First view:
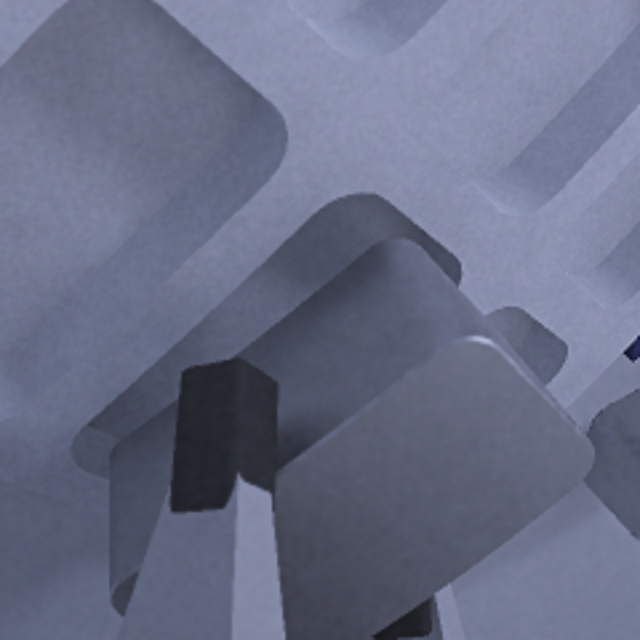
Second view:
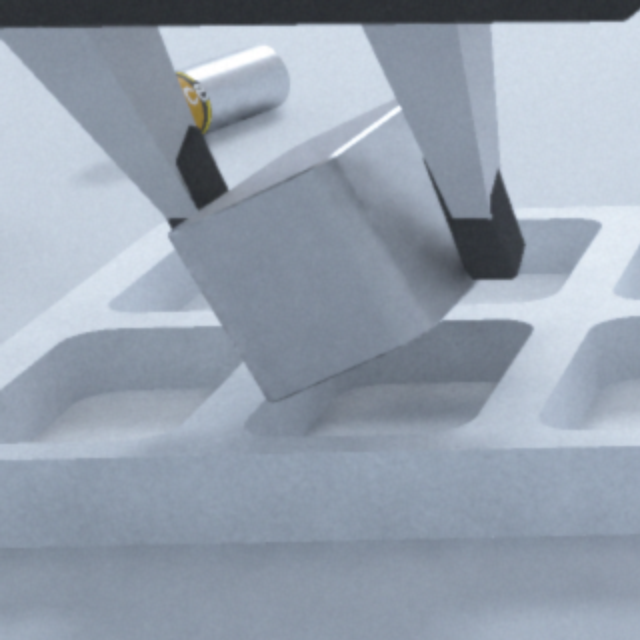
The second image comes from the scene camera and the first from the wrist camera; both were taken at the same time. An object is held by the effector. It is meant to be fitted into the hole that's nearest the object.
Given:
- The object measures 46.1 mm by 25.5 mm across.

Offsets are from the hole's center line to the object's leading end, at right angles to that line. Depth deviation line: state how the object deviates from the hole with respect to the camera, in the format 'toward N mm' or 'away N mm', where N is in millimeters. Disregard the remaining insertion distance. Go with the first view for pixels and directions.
away 1.2 mm

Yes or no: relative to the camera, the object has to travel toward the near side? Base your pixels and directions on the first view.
Yes

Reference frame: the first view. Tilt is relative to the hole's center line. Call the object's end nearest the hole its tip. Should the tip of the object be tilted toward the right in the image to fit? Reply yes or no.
no

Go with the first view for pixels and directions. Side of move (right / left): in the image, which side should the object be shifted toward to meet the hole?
Left

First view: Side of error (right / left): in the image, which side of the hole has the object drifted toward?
Right

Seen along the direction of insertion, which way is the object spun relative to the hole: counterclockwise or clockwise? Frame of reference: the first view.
It's spun clockwise.

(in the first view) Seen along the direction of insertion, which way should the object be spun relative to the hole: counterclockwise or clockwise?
It should be spun counterclockwise.

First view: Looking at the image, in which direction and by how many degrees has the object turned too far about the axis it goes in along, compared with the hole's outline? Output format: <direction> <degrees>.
clockwise 5

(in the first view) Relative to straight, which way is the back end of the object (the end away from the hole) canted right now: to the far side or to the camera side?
Camera side
